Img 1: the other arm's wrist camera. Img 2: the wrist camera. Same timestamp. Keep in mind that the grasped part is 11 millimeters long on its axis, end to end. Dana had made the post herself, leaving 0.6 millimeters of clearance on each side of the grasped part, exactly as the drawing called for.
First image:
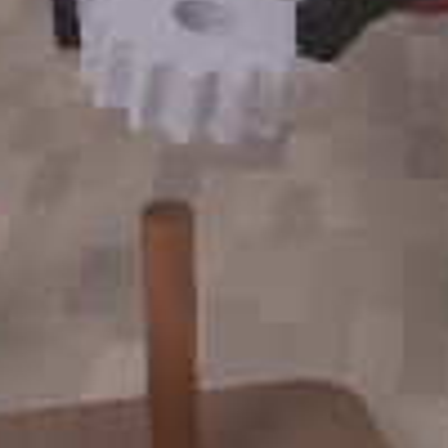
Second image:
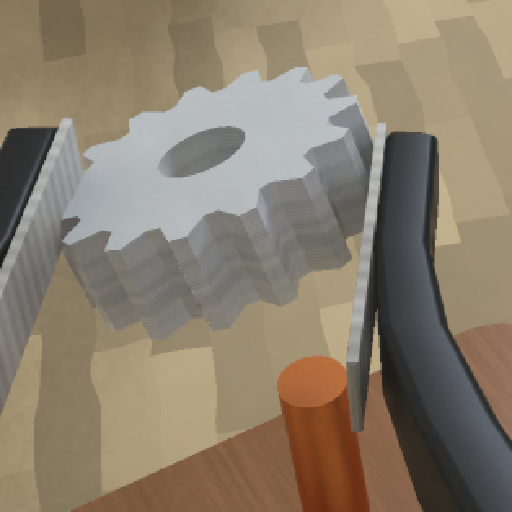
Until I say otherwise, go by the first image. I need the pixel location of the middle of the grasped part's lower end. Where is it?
(192, 79)

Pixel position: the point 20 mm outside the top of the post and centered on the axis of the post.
(163, 86)

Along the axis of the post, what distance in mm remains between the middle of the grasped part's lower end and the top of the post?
21.7 mm

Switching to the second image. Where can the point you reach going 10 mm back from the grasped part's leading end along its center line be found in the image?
(204, 156)

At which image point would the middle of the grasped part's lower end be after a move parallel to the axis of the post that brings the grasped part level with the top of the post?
(271, 382)

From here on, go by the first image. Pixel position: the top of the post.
(167, 210)

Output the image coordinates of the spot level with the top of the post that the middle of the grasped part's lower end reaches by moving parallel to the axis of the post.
(196, 215)

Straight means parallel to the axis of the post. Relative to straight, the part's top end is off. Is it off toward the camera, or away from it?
toward

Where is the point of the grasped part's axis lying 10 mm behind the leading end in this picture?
(204, 20)

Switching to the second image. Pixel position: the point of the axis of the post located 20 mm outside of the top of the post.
(287, 247)

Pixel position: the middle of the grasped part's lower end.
(240, 236)

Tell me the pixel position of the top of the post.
(312, 381)

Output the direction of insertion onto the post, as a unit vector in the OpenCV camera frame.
[0.05, 0.80, 0.60]

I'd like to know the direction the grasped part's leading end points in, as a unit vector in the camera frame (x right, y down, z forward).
[0.29, 0.83, 0.47]

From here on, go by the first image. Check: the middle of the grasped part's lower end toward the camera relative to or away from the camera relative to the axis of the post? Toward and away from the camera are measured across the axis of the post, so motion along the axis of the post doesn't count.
toward

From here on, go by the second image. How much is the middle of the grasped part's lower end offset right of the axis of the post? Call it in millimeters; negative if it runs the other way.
-4.5

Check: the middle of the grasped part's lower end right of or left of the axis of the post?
left
